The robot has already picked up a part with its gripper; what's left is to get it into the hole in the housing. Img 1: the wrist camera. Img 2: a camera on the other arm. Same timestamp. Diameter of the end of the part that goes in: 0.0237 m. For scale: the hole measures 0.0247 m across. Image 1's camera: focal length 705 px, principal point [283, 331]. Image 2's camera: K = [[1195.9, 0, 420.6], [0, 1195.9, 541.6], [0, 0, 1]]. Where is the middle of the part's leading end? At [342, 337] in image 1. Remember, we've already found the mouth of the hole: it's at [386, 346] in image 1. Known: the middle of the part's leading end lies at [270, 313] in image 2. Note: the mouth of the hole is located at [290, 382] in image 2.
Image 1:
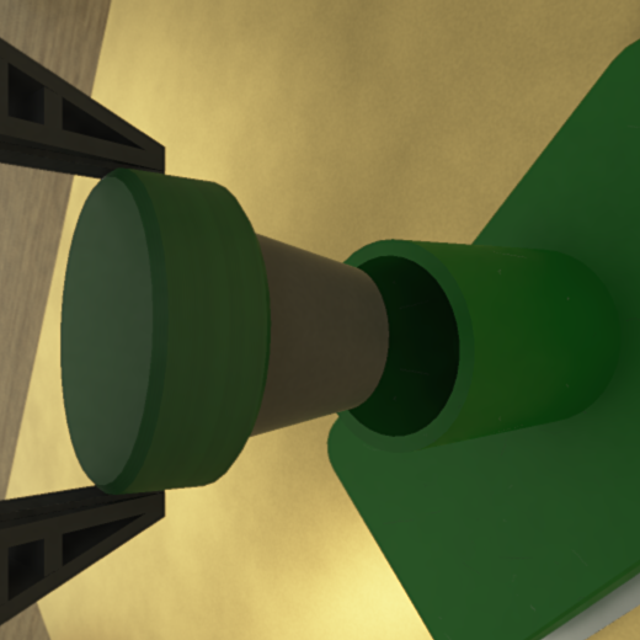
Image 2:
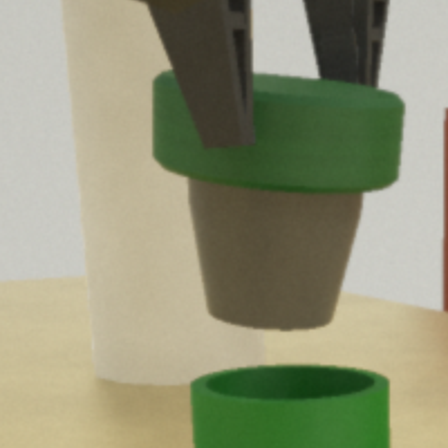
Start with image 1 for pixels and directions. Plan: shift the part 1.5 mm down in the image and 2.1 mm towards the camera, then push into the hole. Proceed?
Not yet. That move goes the wrong way. Swing the part's tail end 4° down in the image and 7° towards the camera, pivoting on its leading end. Shift the part 1.5 mm down in the image and 2.1 mm away from the camera. Then guide it straight in.
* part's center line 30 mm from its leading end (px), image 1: [107, 330]
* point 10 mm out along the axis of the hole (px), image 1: [331, 349]
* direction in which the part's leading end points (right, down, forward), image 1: [0.85, 0.03, 0.52]
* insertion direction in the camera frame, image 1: [0.78, -0.03, 0.62]
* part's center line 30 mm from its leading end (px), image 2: [281, 91]
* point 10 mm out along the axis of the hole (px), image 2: [288, 313]
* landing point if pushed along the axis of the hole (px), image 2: [273, 383]
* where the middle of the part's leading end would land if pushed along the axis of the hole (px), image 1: [397, 334]
